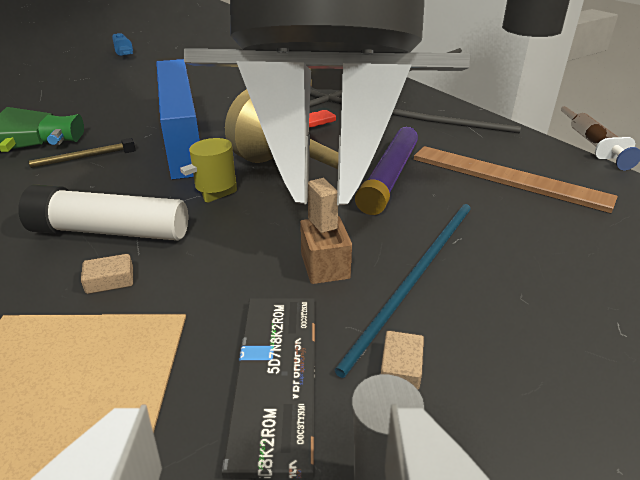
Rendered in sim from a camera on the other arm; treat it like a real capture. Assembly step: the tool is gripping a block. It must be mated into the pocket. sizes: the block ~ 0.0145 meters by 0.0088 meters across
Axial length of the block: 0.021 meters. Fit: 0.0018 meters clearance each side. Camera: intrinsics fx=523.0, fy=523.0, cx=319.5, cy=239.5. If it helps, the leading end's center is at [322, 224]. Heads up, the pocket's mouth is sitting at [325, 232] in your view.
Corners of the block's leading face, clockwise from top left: [310, 219], [323, 215], [335, 229], [321, 233]
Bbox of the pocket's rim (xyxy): [308, 220, 343, 245]
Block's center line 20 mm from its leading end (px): [322, 186]
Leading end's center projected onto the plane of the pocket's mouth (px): [322, 225]
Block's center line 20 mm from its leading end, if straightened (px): [322, 186]

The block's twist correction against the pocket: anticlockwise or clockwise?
The twist correction is clockwise.

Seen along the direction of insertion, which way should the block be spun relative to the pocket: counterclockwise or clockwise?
It should be spun clockwise.

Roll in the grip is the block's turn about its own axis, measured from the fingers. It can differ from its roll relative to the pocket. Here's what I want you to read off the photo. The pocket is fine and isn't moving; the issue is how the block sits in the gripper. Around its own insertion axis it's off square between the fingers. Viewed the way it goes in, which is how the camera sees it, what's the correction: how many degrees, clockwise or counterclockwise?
30 degrees clockwise

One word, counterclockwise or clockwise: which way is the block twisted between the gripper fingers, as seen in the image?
counterclockwise

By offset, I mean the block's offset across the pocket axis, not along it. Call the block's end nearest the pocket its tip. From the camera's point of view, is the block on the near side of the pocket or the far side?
The far side.
